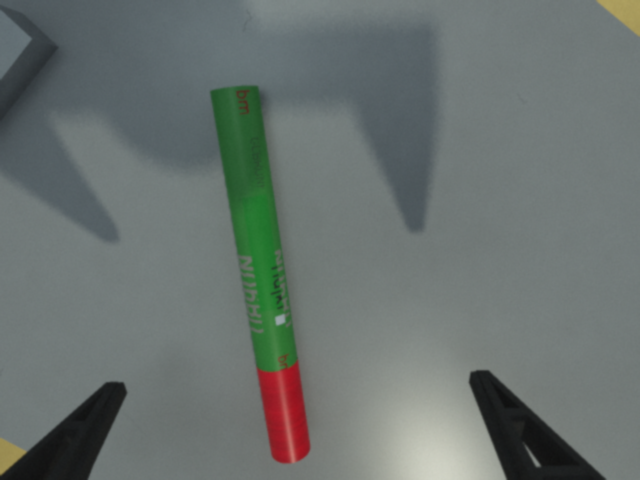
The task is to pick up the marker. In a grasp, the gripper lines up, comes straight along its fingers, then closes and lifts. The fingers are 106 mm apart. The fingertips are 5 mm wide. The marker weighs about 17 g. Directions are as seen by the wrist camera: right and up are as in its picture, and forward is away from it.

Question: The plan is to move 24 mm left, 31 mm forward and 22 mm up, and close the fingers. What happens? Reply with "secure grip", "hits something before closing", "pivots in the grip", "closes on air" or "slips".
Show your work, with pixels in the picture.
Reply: Open fingertips: (98, 301) and (378, 292)
Their height above the table: 5 mm
Way in: clear.
The fingers overlap it by 12 mm from their tips.
Width at the pads: 15 mm
Once gripped, the pads press on it head-on.
Weight: about 17 g
Center of mass: (265, 288)
The pads can hold that.
Answer: secure grip
